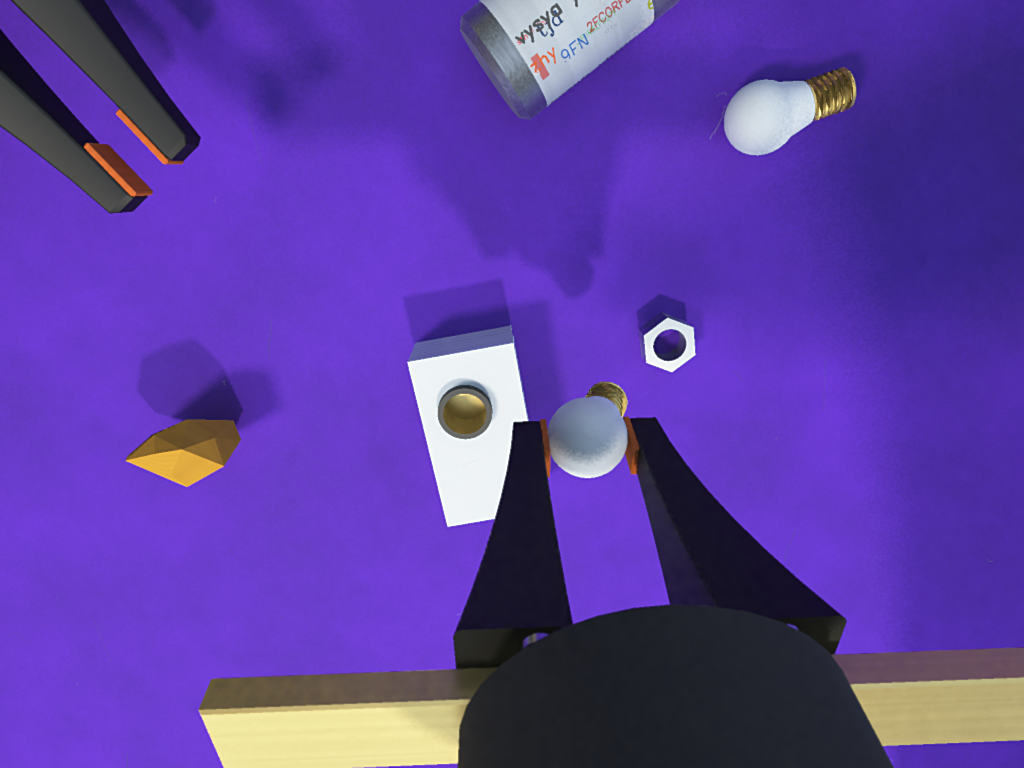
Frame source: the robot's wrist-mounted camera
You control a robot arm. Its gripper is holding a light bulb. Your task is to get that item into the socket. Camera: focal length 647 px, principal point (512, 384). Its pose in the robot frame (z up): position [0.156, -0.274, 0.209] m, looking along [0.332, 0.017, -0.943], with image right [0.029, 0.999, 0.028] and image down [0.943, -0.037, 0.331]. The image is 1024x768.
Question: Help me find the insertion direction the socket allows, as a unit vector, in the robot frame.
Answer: [0.00, 0.00, -1.00]

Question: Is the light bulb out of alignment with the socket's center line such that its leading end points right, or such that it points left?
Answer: Right

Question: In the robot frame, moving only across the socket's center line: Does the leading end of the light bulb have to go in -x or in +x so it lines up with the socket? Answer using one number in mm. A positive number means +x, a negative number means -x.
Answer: +8.0

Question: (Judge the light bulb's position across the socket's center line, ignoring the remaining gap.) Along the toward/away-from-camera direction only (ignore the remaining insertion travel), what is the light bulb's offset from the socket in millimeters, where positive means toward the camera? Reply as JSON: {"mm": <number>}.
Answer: {"mm": 2.4}

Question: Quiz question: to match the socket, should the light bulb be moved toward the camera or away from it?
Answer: Away from it

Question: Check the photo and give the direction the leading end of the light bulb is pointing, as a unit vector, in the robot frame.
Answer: [-0.03, 0.36, -0.93]

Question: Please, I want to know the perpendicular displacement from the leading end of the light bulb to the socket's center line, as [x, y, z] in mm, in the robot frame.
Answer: [8.0, -41.4, 0.0]

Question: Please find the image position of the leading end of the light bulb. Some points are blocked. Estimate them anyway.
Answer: (607, 400)

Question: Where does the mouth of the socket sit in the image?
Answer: (464, 414)

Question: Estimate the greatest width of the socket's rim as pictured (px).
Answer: 44 px

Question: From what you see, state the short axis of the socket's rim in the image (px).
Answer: 40 px

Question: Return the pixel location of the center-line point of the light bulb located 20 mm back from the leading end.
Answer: (591, 429)

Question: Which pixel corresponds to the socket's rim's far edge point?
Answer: (468, 433)

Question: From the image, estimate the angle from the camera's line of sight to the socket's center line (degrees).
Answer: 22°

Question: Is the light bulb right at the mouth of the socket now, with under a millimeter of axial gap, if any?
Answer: No

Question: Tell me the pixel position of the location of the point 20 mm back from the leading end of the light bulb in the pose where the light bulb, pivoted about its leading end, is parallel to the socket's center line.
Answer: (620, 427)

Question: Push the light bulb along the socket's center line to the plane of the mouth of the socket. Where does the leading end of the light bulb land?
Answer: (600, 384)
